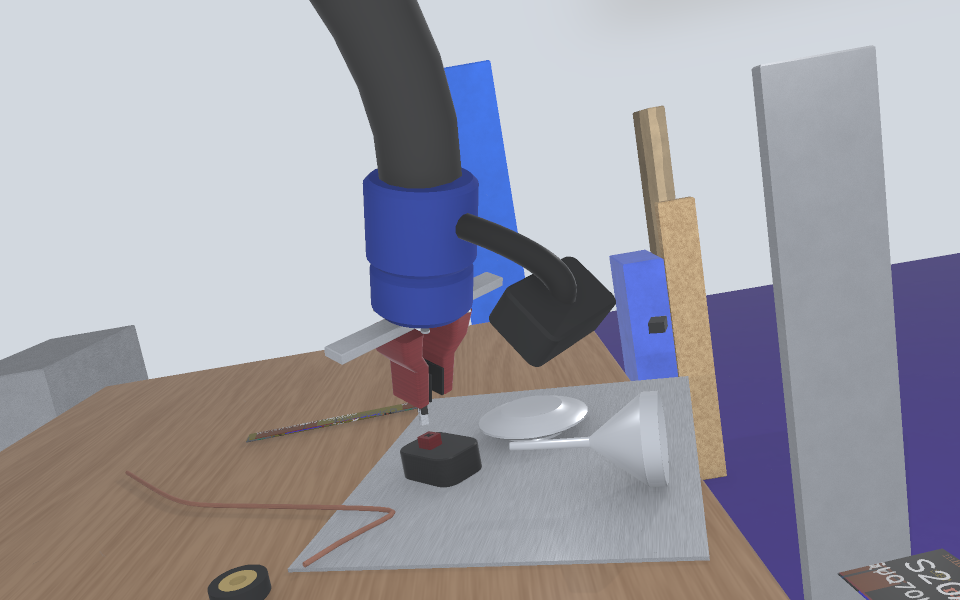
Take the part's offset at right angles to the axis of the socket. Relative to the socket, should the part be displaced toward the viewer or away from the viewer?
Away from the viewer
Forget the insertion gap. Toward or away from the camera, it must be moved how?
Away from the camera
